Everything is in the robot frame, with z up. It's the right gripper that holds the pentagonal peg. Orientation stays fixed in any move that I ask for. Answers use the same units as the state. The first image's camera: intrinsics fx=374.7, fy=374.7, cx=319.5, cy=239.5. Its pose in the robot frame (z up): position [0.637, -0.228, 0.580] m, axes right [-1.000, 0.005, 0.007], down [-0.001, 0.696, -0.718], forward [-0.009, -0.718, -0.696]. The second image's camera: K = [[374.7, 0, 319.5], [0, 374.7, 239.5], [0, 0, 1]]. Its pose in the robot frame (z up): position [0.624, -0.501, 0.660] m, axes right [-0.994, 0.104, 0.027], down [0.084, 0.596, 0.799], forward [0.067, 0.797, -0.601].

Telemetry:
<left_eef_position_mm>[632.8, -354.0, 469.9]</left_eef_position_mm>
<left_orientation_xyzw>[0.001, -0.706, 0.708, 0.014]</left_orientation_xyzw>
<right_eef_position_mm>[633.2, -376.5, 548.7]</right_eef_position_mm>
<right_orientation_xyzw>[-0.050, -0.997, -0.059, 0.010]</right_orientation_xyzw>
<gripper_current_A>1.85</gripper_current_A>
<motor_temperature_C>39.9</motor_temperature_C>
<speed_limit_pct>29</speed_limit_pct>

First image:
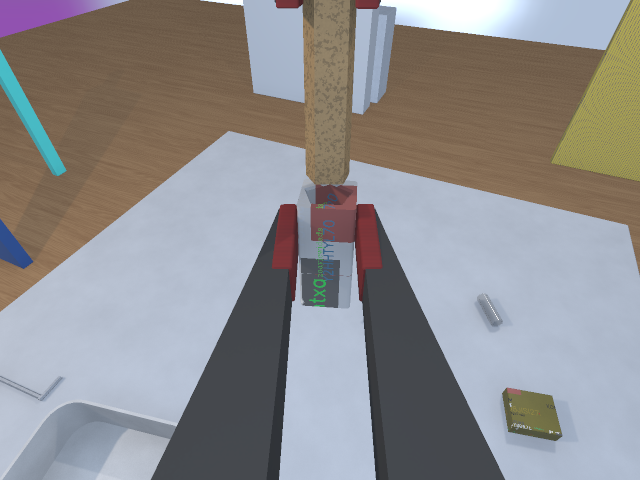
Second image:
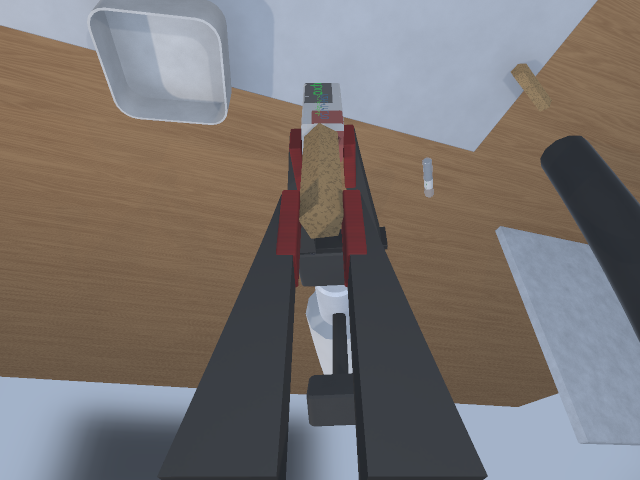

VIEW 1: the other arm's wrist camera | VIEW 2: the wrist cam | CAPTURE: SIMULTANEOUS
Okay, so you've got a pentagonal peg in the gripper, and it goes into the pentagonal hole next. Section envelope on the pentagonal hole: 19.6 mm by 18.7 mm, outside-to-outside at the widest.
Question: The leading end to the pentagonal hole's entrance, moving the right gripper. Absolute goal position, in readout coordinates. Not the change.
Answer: [633.1, -370.2, 544.6]

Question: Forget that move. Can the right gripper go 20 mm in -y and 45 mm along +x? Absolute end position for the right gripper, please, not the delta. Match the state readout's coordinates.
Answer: [678.2, -396.5, 548.7]
